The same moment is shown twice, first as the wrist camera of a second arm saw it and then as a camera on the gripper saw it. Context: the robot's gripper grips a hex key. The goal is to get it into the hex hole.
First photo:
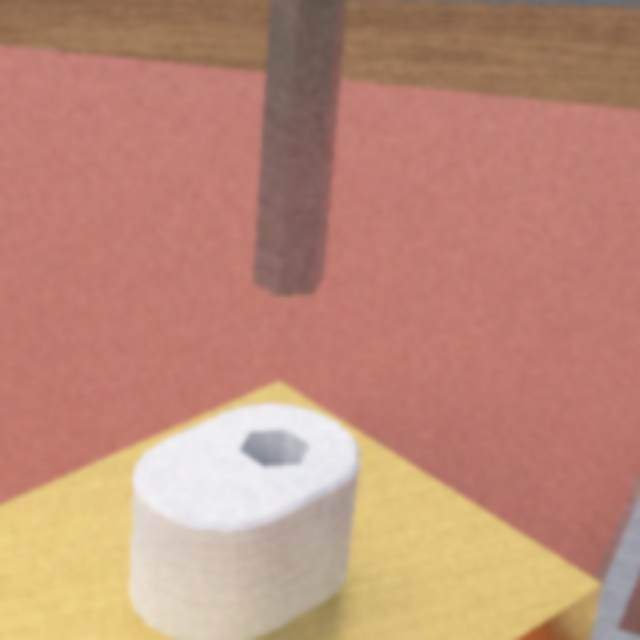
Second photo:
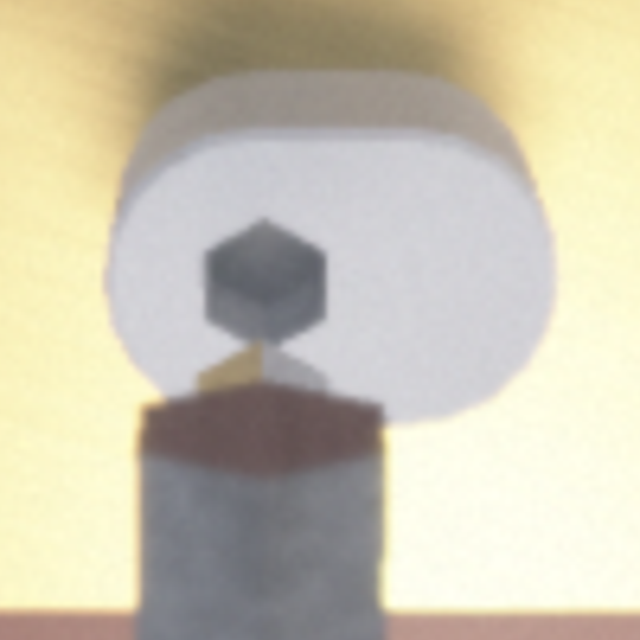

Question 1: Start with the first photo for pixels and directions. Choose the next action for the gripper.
It's lined up and straight, so guide it straight in.
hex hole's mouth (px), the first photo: (275, 447)
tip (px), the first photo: (288, 283)
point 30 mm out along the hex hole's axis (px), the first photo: (293, 224)
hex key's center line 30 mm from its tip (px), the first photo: (306, 35)
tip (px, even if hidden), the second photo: (261, 407)
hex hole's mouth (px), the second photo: (264, 286)
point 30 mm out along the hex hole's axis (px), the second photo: (261, 454)
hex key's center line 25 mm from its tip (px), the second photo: (261, 595)
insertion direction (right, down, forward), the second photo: [0.01, -0.31, 0.95]
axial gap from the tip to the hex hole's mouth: 22 mm
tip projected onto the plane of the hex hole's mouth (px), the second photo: (263, 288)
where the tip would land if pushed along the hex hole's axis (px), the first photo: (274, 447)

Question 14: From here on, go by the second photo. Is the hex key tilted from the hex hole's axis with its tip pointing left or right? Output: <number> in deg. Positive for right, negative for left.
0
